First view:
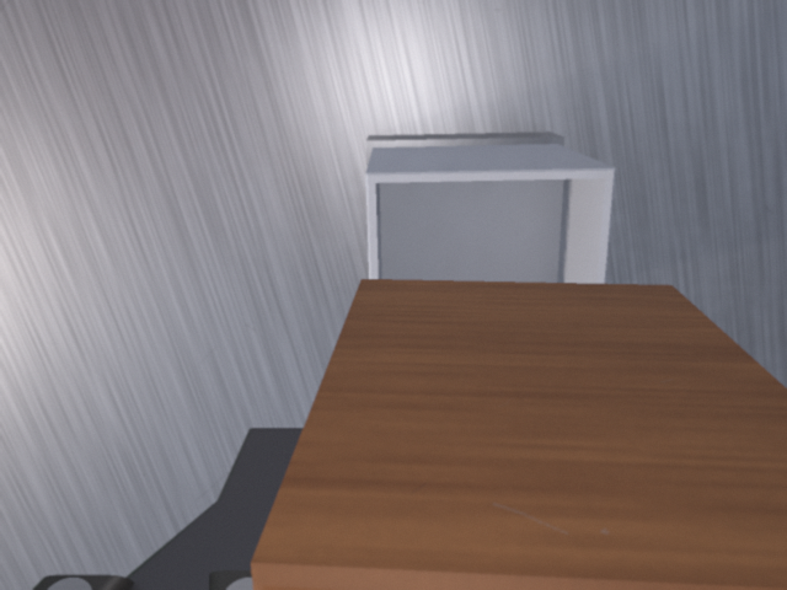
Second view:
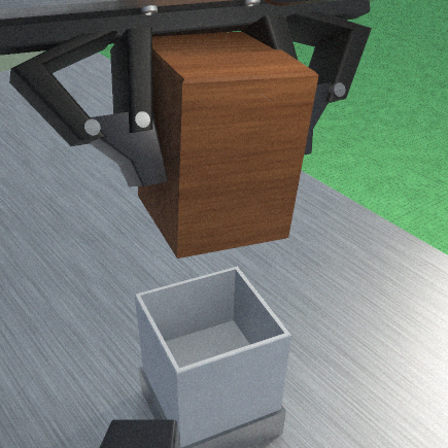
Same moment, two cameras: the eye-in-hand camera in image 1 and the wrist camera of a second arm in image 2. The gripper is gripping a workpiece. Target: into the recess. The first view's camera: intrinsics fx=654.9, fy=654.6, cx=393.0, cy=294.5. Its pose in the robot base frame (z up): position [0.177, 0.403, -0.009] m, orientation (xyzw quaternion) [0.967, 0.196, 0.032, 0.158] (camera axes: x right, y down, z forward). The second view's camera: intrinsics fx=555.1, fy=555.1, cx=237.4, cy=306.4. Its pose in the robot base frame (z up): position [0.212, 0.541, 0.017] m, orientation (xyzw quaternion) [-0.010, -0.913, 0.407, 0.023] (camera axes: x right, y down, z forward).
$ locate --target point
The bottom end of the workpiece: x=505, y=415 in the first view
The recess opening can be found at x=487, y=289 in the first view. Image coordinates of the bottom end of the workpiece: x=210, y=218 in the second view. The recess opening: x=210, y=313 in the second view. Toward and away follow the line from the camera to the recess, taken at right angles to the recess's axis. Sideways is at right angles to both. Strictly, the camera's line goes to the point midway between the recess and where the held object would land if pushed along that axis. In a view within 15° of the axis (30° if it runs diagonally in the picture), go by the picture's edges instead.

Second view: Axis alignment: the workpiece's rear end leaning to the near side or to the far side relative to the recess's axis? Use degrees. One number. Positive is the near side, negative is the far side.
-1.5
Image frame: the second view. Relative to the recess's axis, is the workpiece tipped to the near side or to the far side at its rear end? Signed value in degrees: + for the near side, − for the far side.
-1.5
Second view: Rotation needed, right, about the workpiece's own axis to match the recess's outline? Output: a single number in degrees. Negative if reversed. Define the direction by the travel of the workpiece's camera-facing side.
1.1
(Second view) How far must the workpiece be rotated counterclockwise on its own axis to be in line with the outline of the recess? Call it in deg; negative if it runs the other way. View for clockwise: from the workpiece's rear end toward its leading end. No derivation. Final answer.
1.1
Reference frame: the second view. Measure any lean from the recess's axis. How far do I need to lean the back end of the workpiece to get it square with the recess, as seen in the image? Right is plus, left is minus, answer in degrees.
-3.6°
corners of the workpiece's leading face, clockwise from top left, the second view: x=140, y=198, x=237, y=185, x=285, y=238, x=178, y=258
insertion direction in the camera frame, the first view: [0.00, -0.32, 0.95]
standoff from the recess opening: 42 mm
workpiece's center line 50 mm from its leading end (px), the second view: x=221, y=81
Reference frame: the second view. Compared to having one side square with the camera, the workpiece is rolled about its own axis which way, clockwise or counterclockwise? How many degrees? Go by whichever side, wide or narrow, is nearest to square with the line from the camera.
counterclockwise, 25.3 deg
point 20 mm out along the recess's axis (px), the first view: x=502, y=324
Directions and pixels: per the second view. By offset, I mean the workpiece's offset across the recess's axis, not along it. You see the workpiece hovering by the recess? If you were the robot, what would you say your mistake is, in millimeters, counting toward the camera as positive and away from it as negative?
-7 mm
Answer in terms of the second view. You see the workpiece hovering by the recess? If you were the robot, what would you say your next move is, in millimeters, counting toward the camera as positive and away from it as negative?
+7 mm
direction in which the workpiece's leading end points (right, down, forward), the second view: [-0.10, 0.76, 0.64]
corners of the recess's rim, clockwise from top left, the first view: x=375, y=182, x=605, y=178, x=588, y=386, x=381, y=389
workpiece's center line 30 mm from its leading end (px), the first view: x=531, y=552
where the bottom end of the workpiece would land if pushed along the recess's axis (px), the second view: x=210, y=302
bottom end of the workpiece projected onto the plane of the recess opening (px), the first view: x=472, y=317
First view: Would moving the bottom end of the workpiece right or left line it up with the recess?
right
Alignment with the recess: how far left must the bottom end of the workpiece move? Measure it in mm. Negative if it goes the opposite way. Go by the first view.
-5
